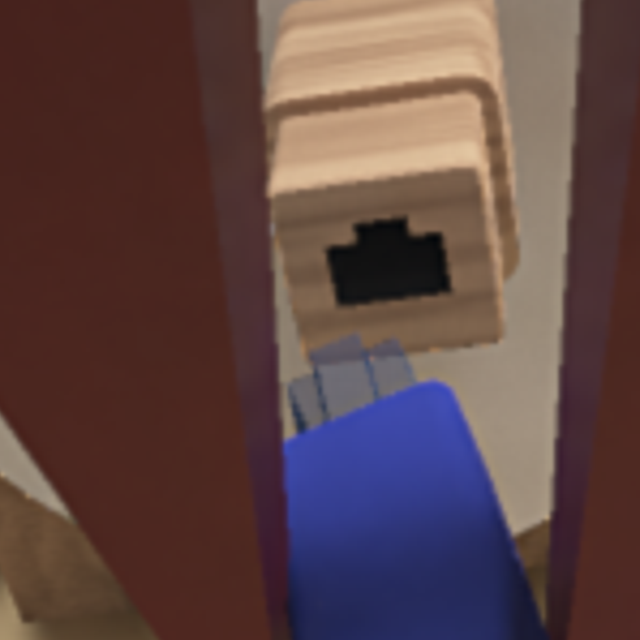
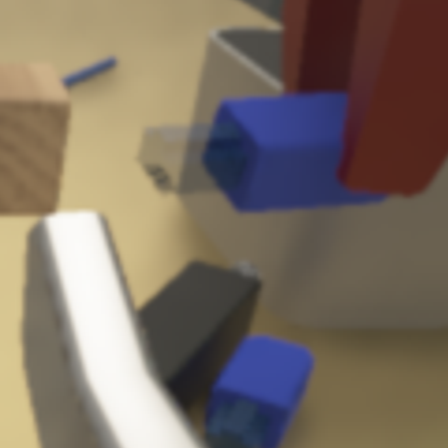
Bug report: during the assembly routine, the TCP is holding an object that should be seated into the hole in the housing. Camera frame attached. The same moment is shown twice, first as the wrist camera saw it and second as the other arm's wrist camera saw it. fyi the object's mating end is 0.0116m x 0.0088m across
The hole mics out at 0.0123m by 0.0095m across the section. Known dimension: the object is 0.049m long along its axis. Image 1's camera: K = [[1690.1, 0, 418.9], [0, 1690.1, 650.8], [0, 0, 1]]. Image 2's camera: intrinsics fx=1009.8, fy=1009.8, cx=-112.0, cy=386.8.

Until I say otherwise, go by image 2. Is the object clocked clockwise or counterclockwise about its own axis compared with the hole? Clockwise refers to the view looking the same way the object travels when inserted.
Counterclockwise
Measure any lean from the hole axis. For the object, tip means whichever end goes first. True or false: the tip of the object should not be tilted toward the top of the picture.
False
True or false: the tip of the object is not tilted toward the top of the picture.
True
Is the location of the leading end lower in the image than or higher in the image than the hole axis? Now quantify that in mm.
Lower, 3.3 mm
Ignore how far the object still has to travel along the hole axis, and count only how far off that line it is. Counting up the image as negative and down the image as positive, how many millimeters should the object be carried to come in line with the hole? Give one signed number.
-3.3 mm
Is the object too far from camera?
No
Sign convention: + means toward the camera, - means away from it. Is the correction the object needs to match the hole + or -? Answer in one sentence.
The correction is -.
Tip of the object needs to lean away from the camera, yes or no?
Yes
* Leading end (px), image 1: (354, 385)
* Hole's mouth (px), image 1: (389, 270)
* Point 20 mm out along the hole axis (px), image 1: (383, 377)
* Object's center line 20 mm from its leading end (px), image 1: (385, 503)
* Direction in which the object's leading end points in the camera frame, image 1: [-0.17, -0.63, 0.75]
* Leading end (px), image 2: (151, 161)
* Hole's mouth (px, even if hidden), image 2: (54, 139)
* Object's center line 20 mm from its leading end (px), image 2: (254, 154)
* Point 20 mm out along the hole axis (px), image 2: (165, 142)
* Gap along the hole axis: 17.1 mm
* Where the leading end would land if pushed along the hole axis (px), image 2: (56, 159)
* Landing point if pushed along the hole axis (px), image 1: (360, 294)
